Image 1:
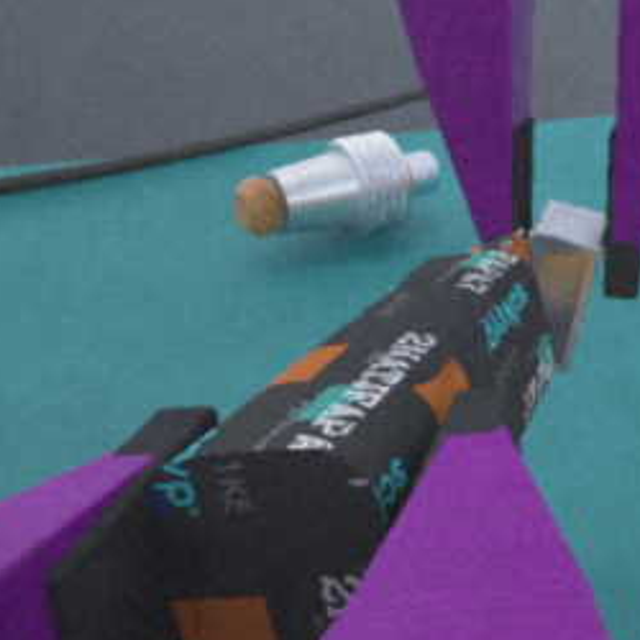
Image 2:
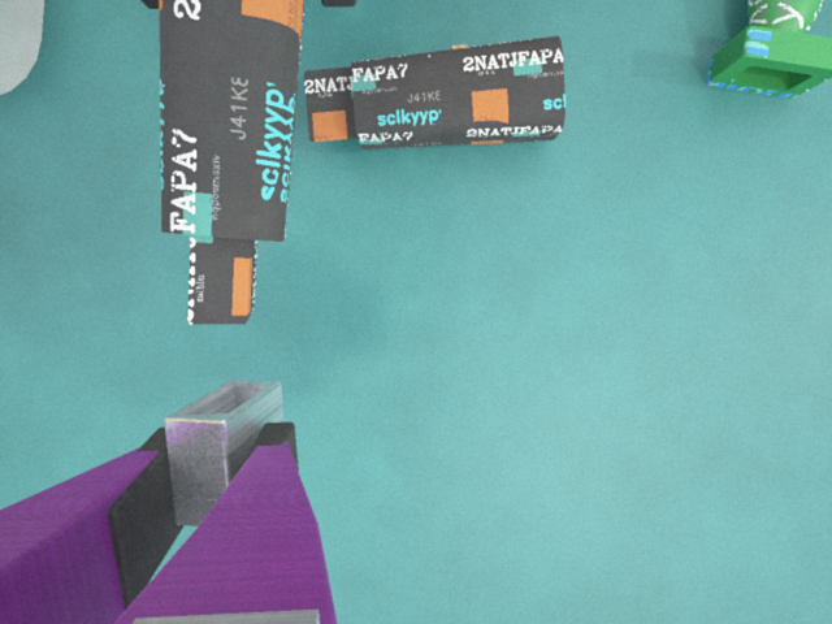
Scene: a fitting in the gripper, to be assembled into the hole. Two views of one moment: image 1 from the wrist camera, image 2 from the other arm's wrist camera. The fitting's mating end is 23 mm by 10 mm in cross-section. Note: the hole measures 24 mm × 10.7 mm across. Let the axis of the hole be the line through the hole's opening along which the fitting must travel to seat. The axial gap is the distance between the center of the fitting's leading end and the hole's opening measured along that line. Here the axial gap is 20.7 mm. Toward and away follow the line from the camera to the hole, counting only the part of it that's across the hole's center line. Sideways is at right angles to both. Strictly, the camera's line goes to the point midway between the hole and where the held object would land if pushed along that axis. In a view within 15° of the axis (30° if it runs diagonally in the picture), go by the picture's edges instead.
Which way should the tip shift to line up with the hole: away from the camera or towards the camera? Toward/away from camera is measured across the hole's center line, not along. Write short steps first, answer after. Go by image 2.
Image 2: tip at [225, 316], hole at [227, 397]
Image 1: tip at [510, 291], hole at [549, 304]
Let g be the gap along the axis, d the offset away from image 2's camera, and s the offset to the right in image 2
s ≈ 0.9 mm
In image 2 it looks 16.5 mm out along the axis: 0.95 g + 0.3 d = 16.5
In image 1 it looks -7.2 mm across the axis (right is positive): 0.62 d - 0.79 s = -7.2
Solving: g = 20.7 mm, d = -10.5 mm
=> away
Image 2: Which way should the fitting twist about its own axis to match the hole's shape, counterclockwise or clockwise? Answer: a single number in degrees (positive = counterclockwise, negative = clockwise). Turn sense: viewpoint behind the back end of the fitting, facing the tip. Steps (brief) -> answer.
Across its tip, its midline runs from [200, 314] to [249, 317]
Matched to the hole, that would run from [203, 313] to [246, 318]
So it's rolled about 23° counterclockwise
=> -23
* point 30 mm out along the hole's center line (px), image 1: [524, 365]
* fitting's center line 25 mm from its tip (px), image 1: [463, 350]
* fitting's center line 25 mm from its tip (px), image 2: [230, 191]
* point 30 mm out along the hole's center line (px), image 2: [216, 266]
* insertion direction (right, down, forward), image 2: [0.02, 0.98, 0.18]
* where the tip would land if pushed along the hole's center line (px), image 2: [233, 412]
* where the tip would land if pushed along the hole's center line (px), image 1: [528, 255]
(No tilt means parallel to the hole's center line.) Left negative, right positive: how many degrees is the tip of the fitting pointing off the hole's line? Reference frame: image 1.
5°
